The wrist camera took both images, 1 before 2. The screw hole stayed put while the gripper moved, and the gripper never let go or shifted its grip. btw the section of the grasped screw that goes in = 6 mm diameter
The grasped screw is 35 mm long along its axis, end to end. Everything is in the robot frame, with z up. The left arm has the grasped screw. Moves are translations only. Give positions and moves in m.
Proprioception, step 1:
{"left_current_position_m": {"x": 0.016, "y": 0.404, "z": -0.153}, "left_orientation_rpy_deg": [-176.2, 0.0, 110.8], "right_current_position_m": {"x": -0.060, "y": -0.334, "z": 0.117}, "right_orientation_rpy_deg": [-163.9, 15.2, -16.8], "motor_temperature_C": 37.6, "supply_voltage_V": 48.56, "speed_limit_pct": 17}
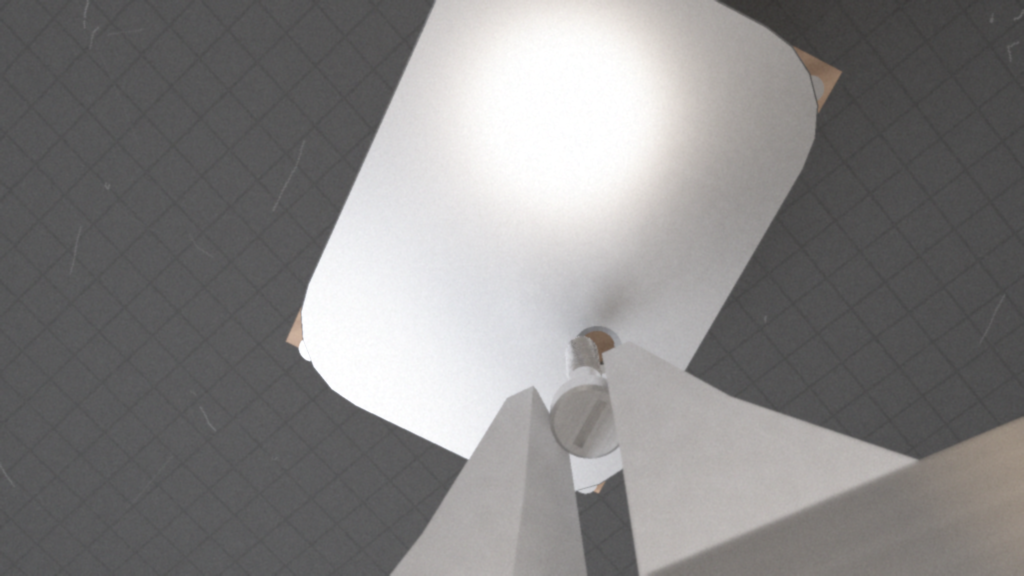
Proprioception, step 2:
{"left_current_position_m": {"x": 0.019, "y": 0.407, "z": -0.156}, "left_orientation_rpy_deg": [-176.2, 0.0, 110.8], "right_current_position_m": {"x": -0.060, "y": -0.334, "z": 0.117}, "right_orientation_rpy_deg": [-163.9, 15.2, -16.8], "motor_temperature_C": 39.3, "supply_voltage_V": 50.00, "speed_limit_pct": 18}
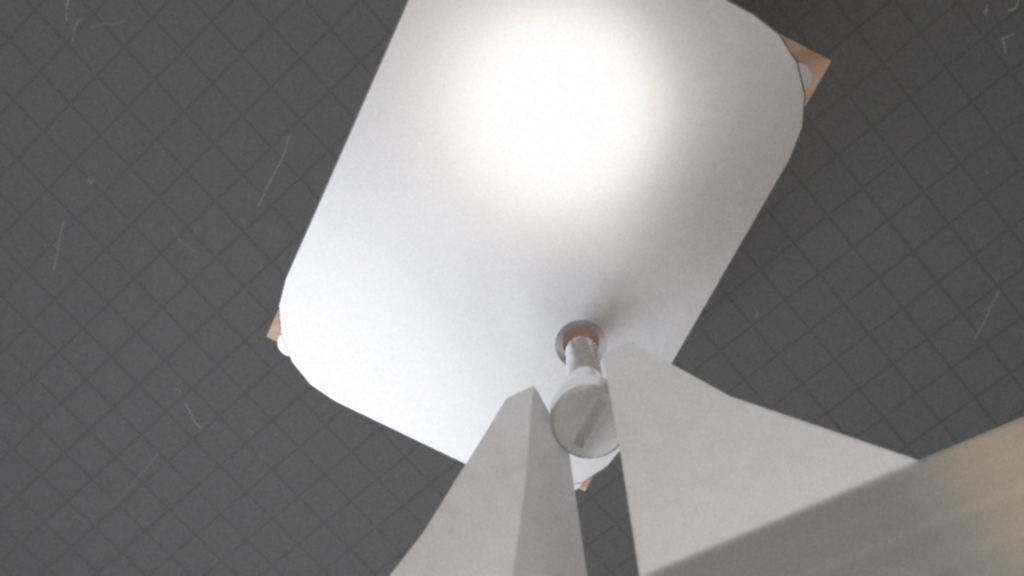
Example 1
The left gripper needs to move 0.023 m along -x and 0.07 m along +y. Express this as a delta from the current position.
{"x": -0.023, "y": 0.070, "z": 0.000}
